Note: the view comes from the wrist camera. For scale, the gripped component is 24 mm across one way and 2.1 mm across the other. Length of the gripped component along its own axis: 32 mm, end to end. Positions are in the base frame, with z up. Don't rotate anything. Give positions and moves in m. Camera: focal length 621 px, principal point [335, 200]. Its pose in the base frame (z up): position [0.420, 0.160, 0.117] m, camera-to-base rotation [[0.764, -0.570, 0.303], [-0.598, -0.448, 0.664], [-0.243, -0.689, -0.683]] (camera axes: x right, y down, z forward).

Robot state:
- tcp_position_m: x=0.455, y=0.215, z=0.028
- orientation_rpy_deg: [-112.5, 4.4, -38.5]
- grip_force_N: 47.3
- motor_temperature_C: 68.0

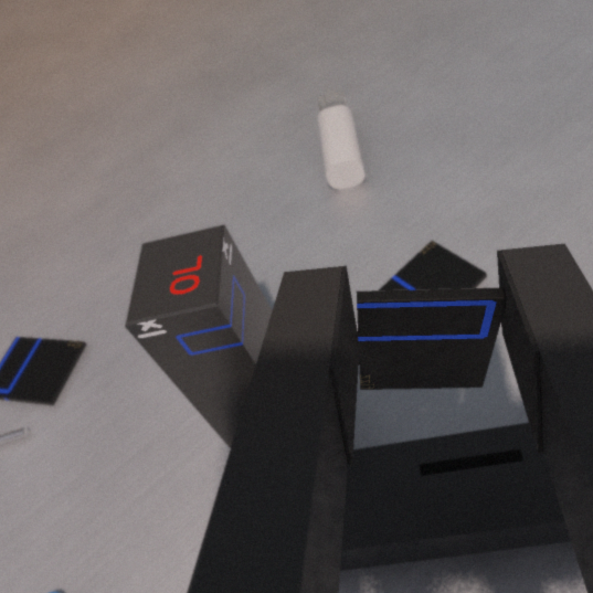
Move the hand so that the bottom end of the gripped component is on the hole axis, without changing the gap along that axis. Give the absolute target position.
x=0.460, y=0.212, z=0.028
